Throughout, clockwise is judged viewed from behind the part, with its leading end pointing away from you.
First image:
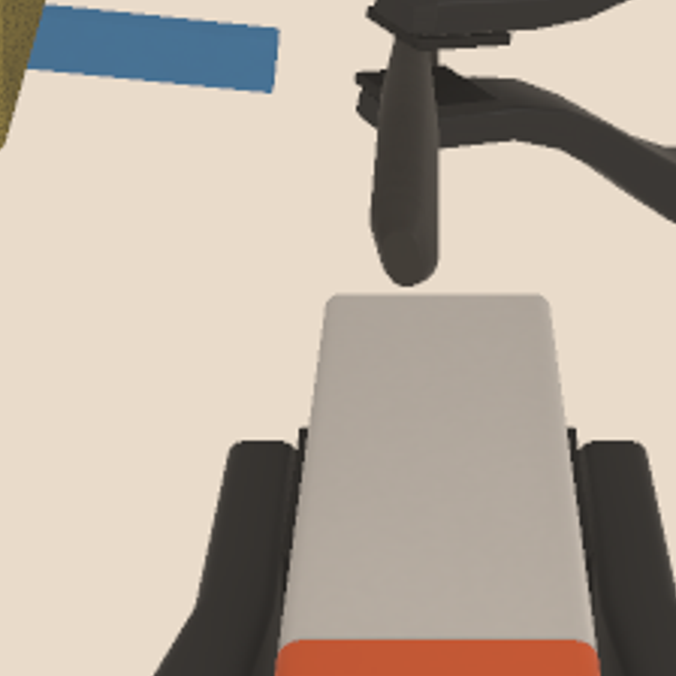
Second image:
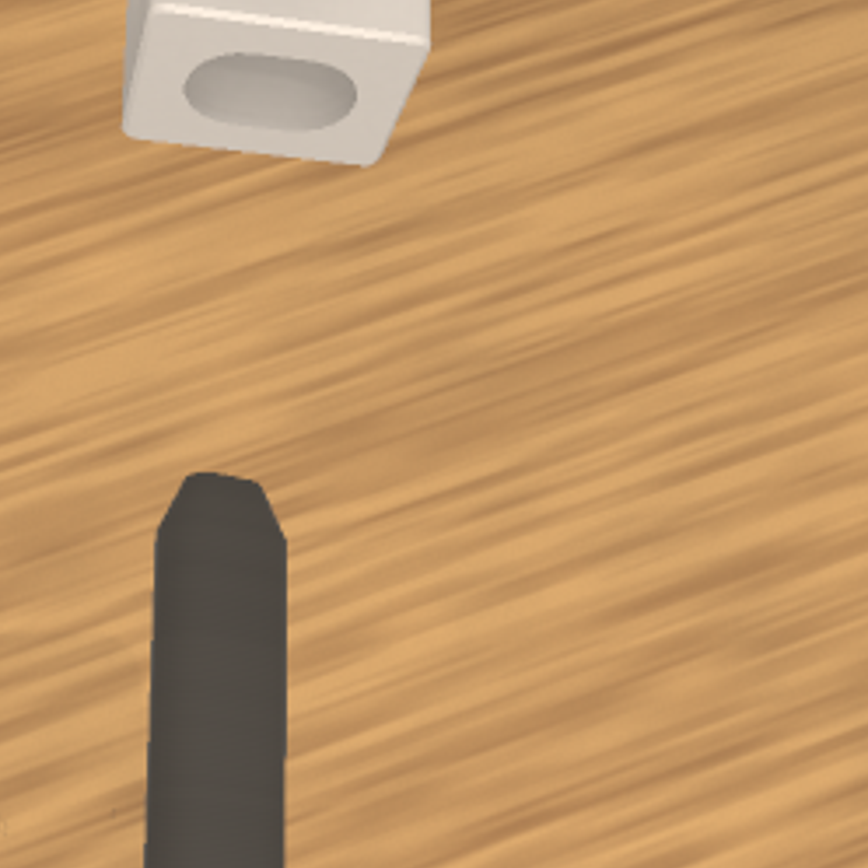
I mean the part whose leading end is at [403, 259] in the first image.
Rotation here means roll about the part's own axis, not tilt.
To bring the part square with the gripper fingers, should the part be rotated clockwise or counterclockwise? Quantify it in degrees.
25° counterclockwise
